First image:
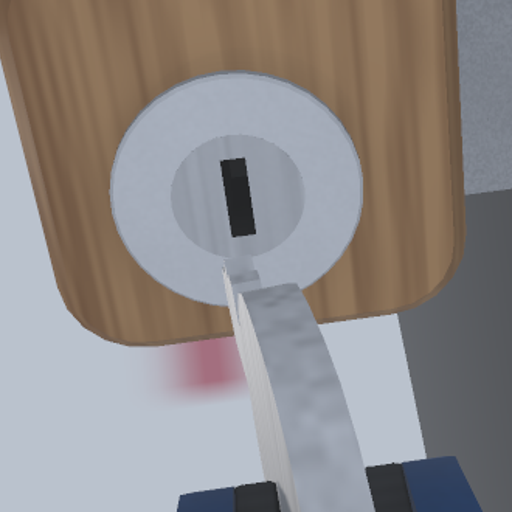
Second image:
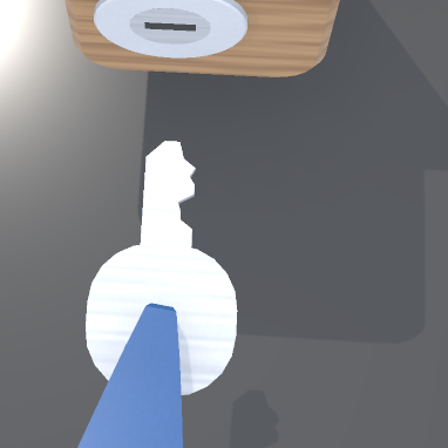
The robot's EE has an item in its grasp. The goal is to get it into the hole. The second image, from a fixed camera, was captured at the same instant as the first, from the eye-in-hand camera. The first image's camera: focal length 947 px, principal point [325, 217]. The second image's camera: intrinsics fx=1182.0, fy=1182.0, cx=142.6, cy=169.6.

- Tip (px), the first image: [236, 278]
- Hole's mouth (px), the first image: [238, 198]
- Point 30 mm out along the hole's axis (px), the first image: [241, 339]
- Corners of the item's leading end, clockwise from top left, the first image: [221, 267], [247, 262], [251, 288], [226, 293]
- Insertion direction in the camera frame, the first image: [-0.09, -0.41, 0.91]
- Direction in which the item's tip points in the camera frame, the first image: [-0.22, -0.38, 0.90]
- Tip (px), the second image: [172, 142]
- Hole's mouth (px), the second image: [170, 26]
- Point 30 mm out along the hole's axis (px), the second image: [159, 181]
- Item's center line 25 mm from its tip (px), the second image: [163, 283]
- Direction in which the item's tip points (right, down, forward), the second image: [0.07, -0.98, 0.19]
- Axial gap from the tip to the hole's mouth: 22.6 mm
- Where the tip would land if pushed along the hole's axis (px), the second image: [180, 26]
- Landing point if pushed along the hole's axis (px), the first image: [235, 182]
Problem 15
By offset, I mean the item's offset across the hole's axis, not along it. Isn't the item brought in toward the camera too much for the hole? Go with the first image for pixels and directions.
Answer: Yes
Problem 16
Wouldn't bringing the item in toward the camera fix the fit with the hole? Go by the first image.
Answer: No
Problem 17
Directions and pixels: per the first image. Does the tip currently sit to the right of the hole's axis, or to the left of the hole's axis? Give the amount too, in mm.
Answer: Left, 0.3 mm
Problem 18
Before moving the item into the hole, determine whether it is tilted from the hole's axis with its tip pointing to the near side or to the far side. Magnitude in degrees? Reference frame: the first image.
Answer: Far side, 1 degree
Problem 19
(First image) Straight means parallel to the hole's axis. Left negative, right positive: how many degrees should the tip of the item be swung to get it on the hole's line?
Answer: 8°
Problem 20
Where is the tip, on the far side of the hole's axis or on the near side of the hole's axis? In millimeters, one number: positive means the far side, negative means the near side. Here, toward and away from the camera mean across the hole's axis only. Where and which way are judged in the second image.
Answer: -0.2
